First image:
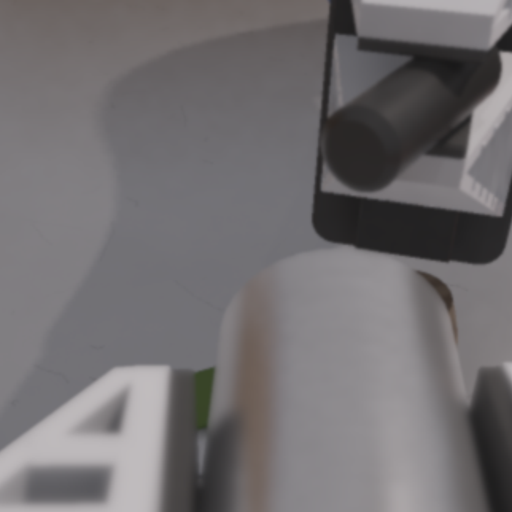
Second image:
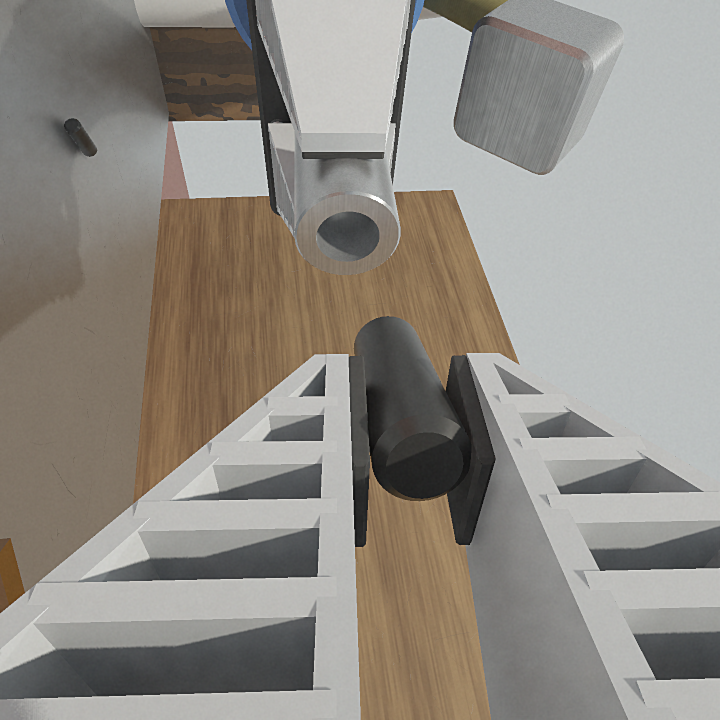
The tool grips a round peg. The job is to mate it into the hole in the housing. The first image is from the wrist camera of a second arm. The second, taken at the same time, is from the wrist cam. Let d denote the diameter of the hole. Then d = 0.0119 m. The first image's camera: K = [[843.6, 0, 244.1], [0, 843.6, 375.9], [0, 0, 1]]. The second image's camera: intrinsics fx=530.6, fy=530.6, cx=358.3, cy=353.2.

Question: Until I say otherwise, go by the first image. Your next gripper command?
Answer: Tilt the round peg's rear end 30 degrees to the left and 6 degrees nearer to the camera, pivoting on its tip. Move the round peg 3.1 mm to the left and 3.6 mm further from the camera. Then push it straight in.
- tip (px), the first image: (354, 154)
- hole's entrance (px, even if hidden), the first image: (334, 343)
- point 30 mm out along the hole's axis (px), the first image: (328, 177)
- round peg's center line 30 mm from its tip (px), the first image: (462, 70)
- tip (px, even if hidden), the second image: (385, 344)
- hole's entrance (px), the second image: (347, 237)
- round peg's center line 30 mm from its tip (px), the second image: (420, 453)
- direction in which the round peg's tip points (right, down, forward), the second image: [-0.07, -0.37, 0.93]
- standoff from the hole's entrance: 27.8 mm
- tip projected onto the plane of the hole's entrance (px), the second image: (370, 226)
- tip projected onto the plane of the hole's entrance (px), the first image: (368, 307)
